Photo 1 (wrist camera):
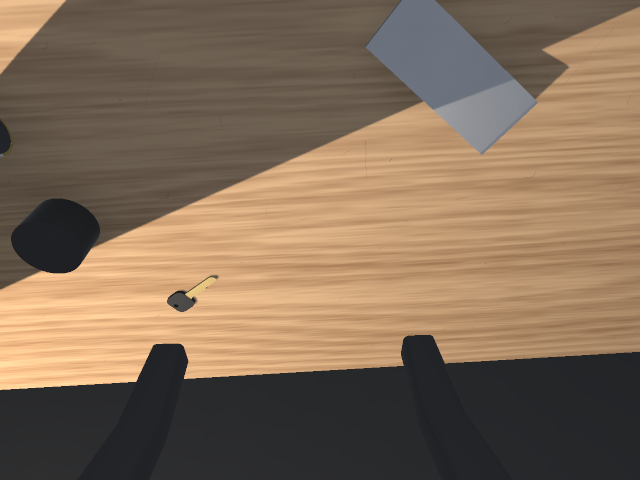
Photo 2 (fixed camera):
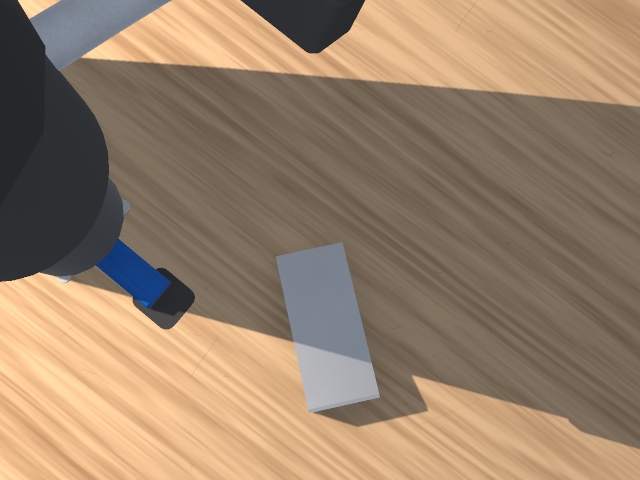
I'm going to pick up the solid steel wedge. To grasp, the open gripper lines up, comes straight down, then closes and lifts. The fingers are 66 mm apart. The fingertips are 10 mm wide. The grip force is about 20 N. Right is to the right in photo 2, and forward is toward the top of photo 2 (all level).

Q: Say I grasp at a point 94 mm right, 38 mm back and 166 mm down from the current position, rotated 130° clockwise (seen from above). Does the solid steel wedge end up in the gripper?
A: Yes.
